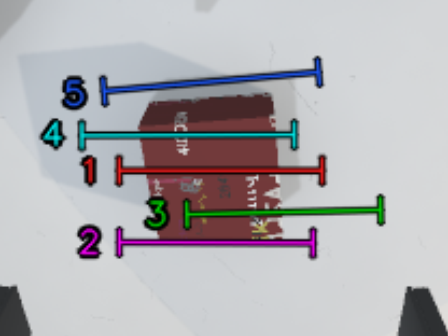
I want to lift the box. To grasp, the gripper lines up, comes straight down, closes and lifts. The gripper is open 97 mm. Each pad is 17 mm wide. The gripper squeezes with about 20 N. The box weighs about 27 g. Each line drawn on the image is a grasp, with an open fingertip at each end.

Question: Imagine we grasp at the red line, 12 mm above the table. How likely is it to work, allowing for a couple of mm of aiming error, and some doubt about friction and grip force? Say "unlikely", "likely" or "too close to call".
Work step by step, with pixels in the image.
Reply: Open fingertips: (119, 170) and (322, 170)
Way in: clear.
The fingers overlap it by 18 mm from their tips.
Width at the pads: 59 mm
Once gripped, the pads press on it head-on.
Weight: about 27 g
Center of mass: (215, 170), 2 mm horizontally from the middle of where it's gripped
The pads can hold that.
Answer: likely
